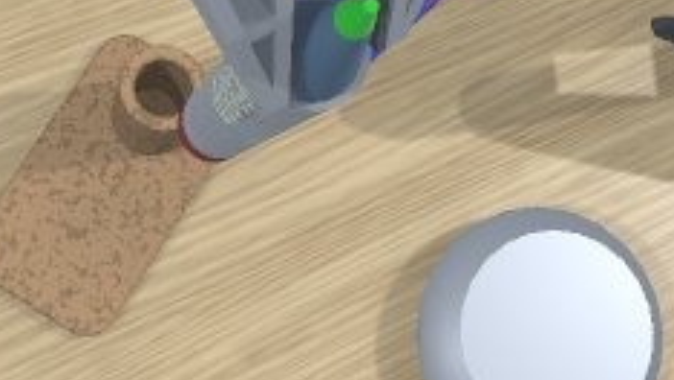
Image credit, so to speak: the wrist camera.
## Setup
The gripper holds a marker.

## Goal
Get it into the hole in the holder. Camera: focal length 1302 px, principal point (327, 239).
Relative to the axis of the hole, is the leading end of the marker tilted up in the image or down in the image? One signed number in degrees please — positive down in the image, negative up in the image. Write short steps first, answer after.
Leading end at (213, 126)
50 mm back along its center line: (244, 102)
If it were straight, that would be at (251, 70)
The difference has a component of 31.7 px down in the image
At about 5.4 px/mm, that's 31.7 / 5.4 = 5.9 mm
Its back end leans asin(5.9 / 50) = 7° that way, so its leading end points up in the image
=> -7
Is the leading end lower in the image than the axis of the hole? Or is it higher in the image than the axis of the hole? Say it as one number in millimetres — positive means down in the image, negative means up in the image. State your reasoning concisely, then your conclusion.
Leading end at (213, 126), hole at (163, 87)
Gap along the axis ≈ 81.2 mm
Pushed straight in, it lands at (173, 185)
Its miss has a component of 97.4 px down in the image
Scale that way ≈ 3.51 px/mm
Offset = 97.4 / 3.51 = 27.7 mm
=> +27.7
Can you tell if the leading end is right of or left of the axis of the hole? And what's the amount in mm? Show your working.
Leading end at (213, 126), hole at (163, 87)
Gap along the axis ≈ 81.2 mm
Pushed straight in, it lands at (173, 185)
Its miss has a component of 11.5 px right
Scale that way ≈ 3.58 px/mm
Offset = 11.5 / 3.58 = 3.2 mm
=> right, 3.2 mm
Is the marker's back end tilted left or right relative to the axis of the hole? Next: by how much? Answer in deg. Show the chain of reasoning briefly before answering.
Leading end at (213, 126)
50 mm back along its center line: (244, 102)
If it were straight, that would be at (251, 70)
The difference has a component of 5.7 px left
At about 5.47 px/mm, that's 5.7 / 5.47 = 1.0 mm
Its back end leans asin(1.0 / 50) = 1° that way, so its leading end points right
=> left, 1°
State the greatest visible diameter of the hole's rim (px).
60 px
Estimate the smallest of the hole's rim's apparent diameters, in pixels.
57 px
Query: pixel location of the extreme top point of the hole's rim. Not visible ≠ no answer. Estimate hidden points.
(164, 58)
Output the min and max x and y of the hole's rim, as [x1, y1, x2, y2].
[134, 58, 193, 116]
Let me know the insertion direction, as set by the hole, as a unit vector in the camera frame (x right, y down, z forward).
[-0.22, 0.12, 0.97]
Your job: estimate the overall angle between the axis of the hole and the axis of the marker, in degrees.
7°
